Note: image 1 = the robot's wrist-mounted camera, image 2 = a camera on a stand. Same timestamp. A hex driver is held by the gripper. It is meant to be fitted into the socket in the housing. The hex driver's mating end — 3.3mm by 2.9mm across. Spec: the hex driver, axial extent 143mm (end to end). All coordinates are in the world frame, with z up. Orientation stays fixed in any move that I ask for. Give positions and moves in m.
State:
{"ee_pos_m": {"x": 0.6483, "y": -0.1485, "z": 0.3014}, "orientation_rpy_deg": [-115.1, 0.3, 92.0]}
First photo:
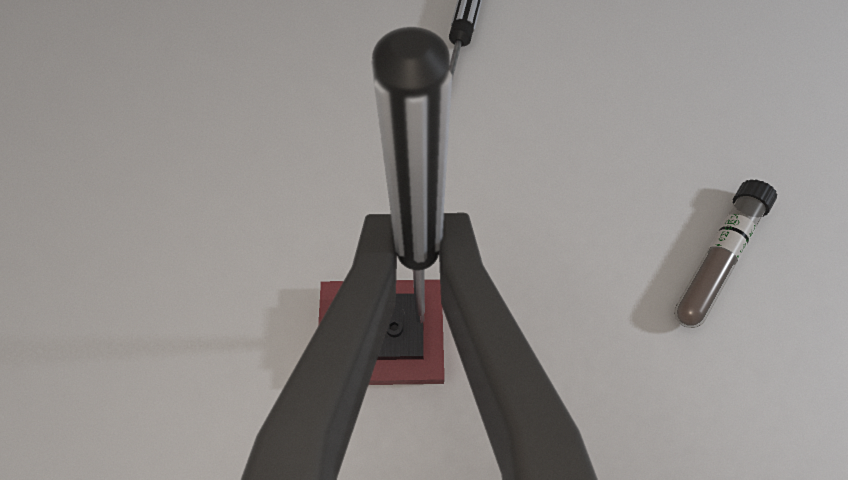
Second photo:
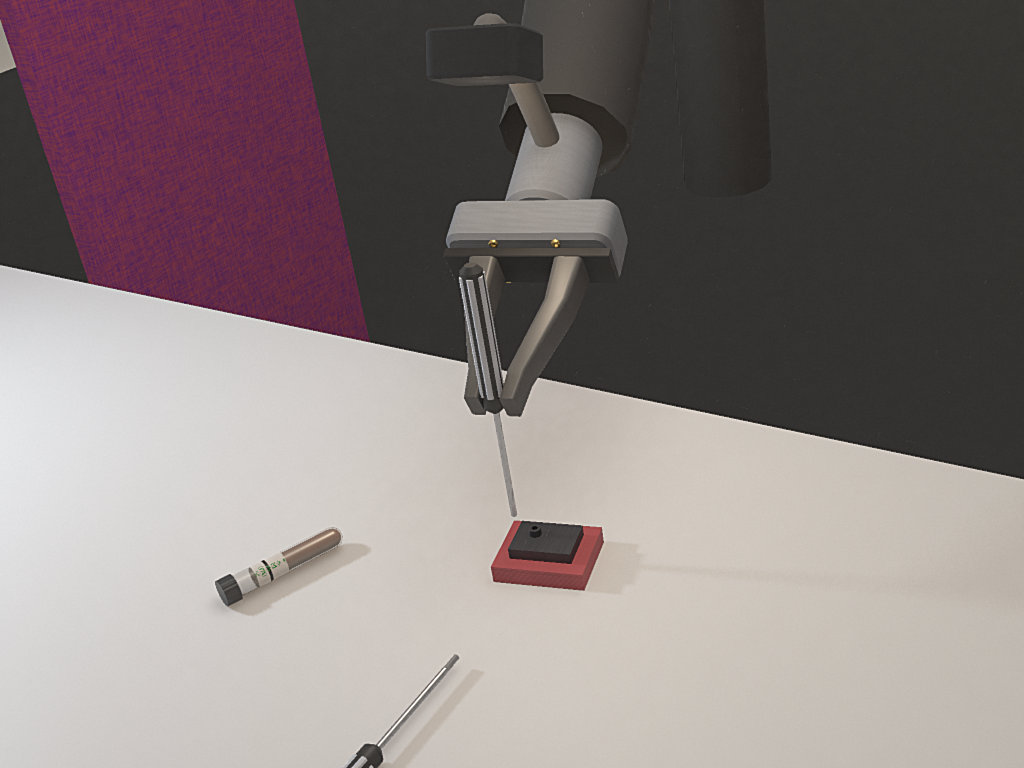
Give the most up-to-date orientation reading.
[-115.1, 0.3, 92.0]
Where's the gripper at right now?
{"x": 0.6483, "y": -0.1485, "z": 0.3014}
